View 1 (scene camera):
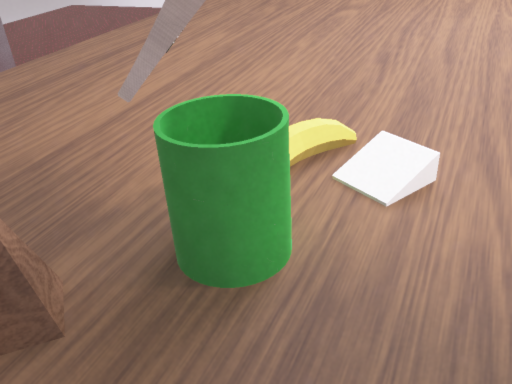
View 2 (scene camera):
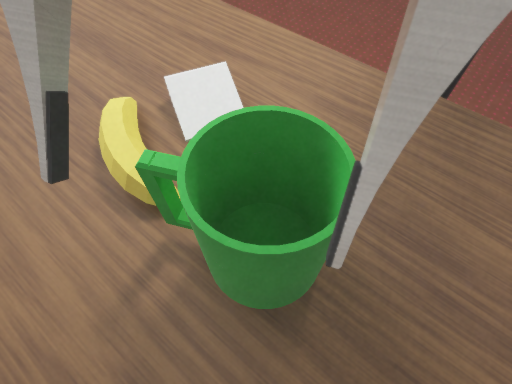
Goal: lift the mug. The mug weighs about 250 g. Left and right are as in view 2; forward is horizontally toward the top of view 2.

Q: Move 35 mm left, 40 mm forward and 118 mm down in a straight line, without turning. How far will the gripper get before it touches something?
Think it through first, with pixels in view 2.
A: Path of the gripper's tip: (182, 218) to (175, 243)
Height above the table: 125 mm to 8 mm
After 30 mm, a finger hits the mug at (293, 250).
Answer: About 30 mm
